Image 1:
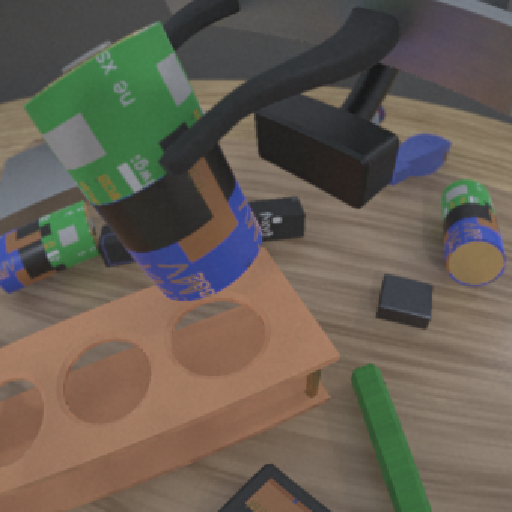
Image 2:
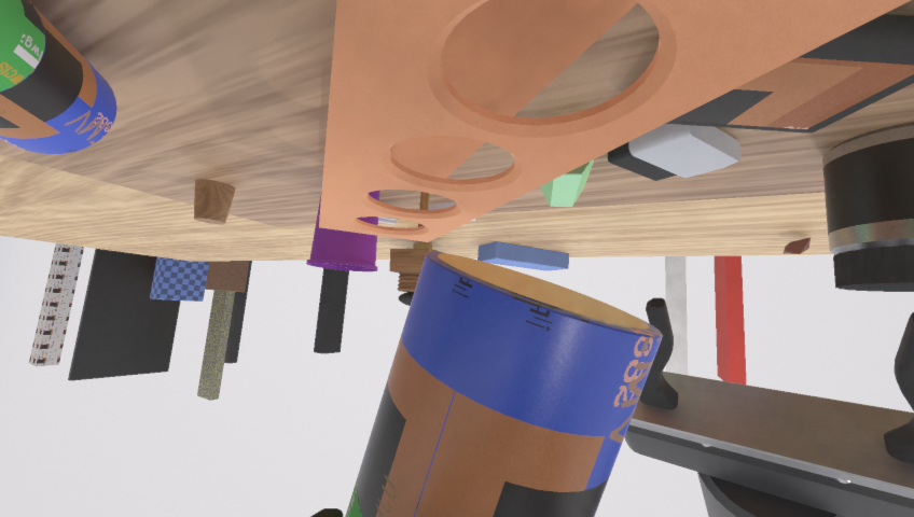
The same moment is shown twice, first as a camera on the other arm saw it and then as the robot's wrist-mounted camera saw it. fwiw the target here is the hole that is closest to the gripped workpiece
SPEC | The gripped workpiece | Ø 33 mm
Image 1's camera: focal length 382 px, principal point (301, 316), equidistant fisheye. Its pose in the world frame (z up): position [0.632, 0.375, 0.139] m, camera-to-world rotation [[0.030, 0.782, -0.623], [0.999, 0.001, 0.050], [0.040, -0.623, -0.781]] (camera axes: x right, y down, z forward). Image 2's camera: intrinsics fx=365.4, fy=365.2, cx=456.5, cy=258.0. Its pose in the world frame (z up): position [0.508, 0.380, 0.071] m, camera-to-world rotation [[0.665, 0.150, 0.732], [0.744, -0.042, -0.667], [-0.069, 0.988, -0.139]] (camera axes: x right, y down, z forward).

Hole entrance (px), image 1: (216, 331)
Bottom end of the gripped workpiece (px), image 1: (207, 255)
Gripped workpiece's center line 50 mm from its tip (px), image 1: (112, 100)
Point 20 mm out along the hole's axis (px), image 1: (207, 292)
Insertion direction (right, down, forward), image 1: [-0.04, 0.62, 0.78]
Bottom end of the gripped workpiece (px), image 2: (537, 285)
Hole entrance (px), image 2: (542, 83)
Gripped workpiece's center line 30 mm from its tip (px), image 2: (473, 474)
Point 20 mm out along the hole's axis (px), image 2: (537, 202)
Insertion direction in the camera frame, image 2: [0.07, -0.99, 0.14]
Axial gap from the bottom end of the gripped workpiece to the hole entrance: 33.1 mm
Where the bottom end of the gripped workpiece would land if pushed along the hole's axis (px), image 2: (545, 73)
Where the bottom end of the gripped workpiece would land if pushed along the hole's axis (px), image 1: (221, 327)

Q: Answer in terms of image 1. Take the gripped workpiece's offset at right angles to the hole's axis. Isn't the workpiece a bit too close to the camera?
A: No

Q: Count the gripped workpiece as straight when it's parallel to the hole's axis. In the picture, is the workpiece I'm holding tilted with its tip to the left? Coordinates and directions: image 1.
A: No

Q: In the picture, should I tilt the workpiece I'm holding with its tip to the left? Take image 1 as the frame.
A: Yes

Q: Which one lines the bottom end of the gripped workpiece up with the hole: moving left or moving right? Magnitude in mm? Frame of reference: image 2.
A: Left, 0.5 mm

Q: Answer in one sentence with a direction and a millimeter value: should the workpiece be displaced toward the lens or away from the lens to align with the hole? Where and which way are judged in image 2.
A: It should be displaced 2.5 mm away from the lens.
